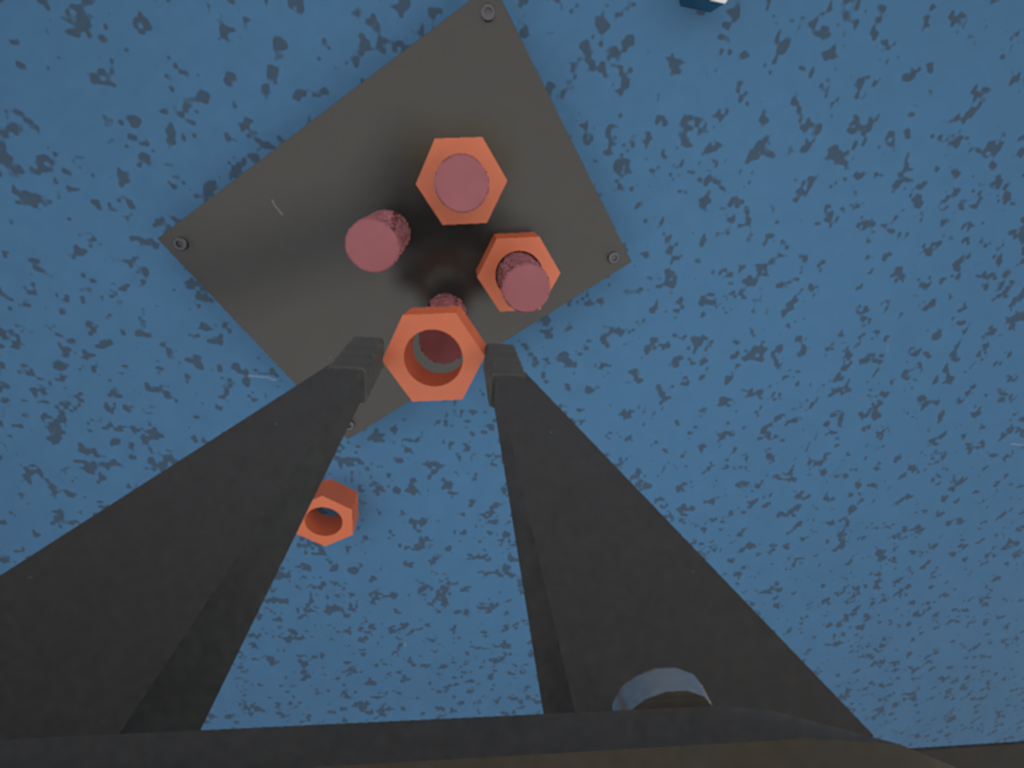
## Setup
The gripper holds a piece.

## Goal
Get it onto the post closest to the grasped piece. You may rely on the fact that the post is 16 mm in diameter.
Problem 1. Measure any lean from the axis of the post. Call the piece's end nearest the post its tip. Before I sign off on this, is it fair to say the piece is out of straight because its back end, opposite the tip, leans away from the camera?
No
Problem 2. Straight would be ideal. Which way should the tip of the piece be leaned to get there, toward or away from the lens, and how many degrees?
Toward the lens, 5.9°
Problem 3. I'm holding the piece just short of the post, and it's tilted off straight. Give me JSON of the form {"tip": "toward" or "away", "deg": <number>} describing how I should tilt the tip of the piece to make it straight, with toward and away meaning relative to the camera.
{"tip": "toward", "deg": 5.9}
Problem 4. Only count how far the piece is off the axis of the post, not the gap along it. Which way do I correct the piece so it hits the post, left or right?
right
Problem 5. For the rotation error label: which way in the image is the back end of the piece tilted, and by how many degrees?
Left, 6.0°
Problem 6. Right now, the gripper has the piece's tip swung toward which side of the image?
Right
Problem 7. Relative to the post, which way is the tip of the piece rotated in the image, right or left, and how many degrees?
Right, 6.0 degrees
